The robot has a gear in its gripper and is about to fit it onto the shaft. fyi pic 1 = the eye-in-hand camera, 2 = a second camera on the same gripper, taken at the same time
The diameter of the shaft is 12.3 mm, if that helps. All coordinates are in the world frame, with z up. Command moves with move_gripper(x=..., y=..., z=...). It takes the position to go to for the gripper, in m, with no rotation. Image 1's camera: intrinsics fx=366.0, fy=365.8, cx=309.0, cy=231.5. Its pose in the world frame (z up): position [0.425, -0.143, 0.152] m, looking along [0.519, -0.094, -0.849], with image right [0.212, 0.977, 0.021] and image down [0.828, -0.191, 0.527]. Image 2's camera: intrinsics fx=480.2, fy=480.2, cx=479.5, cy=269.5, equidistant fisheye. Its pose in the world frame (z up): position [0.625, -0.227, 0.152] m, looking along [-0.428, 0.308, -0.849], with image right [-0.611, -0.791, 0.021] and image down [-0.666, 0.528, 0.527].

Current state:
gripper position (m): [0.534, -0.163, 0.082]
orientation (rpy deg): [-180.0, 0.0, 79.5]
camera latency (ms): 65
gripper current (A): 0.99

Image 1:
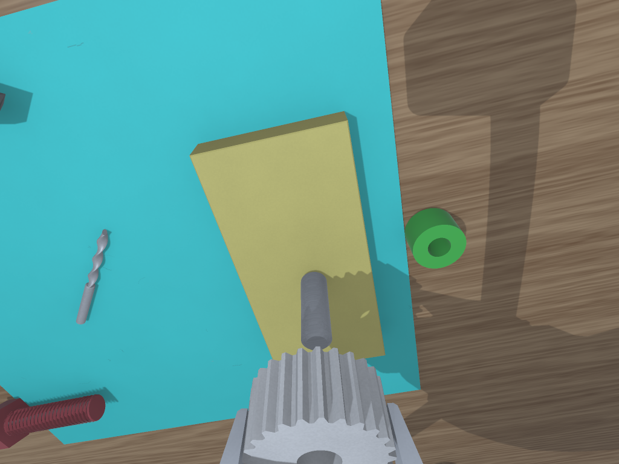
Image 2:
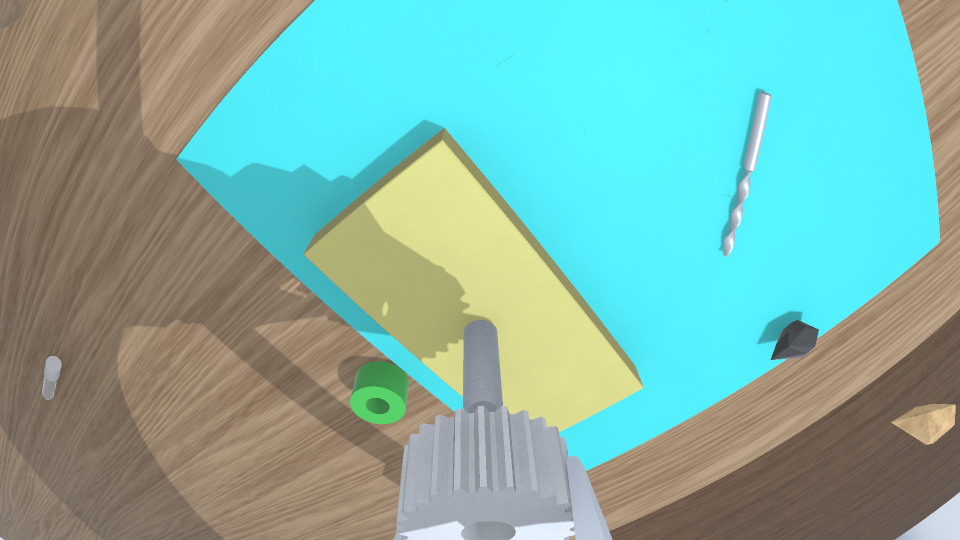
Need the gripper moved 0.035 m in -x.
move_gripper(x=0.499, y=-0.163, z=0.082)
